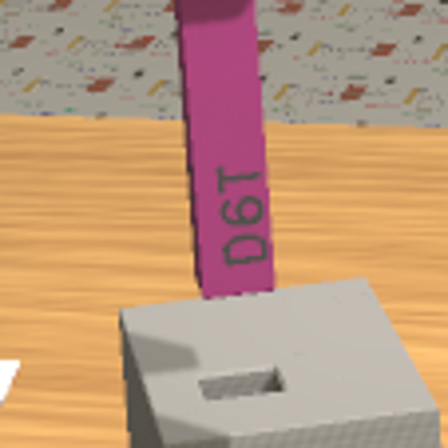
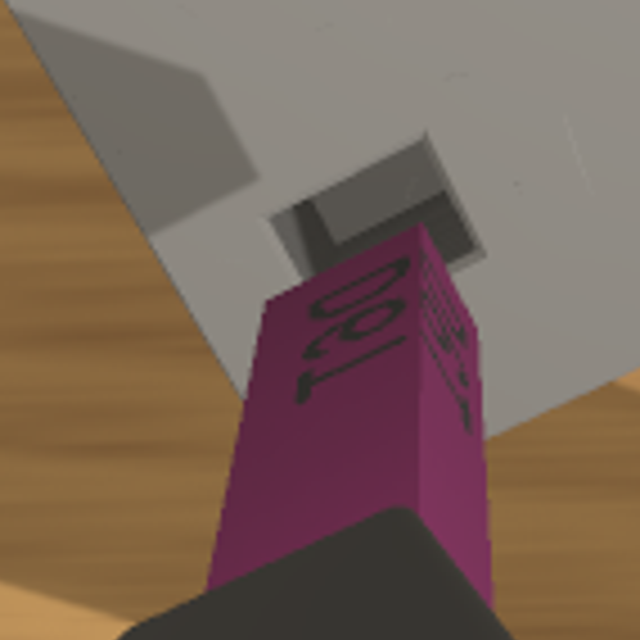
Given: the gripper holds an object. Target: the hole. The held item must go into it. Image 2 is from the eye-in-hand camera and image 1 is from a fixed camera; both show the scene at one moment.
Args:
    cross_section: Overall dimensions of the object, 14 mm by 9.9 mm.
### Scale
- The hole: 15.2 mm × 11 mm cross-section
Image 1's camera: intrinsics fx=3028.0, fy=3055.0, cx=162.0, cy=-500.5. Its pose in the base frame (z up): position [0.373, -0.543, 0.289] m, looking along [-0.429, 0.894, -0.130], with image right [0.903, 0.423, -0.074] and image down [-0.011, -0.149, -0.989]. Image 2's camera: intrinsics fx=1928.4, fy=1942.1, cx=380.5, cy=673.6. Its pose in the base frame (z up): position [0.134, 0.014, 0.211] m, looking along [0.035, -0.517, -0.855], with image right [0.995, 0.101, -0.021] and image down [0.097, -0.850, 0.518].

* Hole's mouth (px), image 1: (240, 382)
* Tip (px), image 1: (235, 286)
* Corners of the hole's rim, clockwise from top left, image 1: (196, 376), (273, 365), (284, 389), (205, 399)
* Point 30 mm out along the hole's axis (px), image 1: (229, 231)
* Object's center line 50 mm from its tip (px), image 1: (216, 31)
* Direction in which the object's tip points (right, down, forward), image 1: [0.08, 0.99, 0.13]
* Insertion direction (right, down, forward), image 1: [0.07, 0.99, 0.13]
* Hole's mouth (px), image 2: (372, 237)
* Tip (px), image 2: (372, 314)
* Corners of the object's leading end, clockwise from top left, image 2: (265, 299), (422, 220), (478, 328), (324, 403)
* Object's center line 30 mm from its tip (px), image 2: (360, 478)
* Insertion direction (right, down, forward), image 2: [0.02, -0.52, 0.86]
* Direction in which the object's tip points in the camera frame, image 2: [0.02, -0.52, 0.85]
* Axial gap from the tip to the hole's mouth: 1.9 cm
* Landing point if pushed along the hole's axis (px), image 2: (377, 235)
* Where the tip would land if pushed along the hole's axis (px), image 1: (242, 382)
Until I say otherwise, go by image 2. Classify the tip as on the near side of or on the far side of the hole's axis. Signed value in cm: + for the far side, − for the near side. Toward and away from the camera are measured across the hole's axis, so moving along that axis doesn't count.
0.0
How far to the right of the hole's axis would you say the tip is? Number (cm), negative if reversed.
0.0
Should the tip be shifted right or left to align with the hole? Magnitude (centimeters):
0.0 cm
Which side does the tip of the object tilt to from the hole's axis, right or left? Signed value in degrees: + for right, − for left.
0
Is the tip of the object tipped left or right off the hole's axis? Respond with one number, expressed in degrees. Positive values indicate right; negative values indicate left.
0
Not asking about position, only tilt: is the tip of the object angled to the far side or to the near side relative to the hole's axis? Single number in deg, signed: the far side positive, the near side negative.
0
